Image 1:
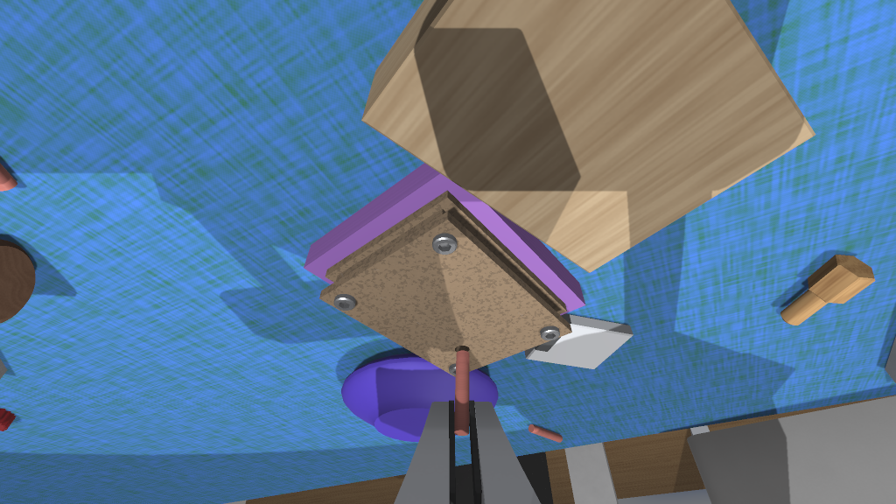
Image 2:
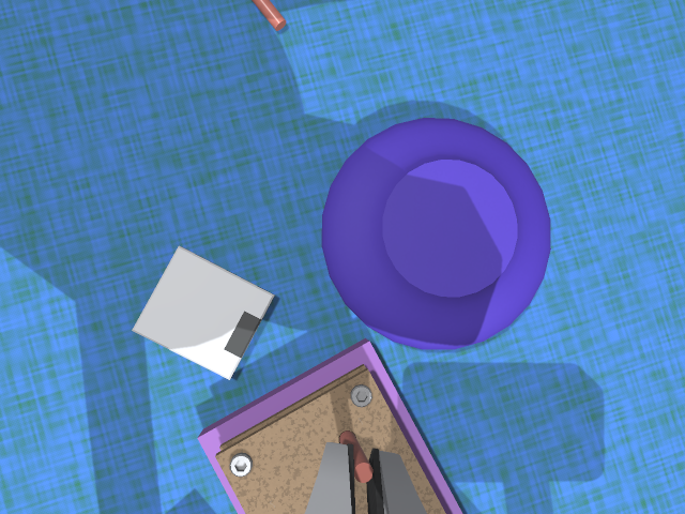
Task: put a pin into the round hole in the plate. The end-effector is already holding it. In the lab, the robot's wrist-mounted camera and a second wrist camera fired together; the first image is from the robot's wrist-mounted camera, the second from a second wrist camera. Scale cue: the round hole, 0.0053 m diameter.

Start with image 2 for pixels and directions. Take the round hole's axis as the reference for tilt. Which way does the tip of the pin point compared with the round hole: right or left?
Left
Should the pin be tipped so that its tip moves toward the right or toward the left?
Its tip should move toward the right.
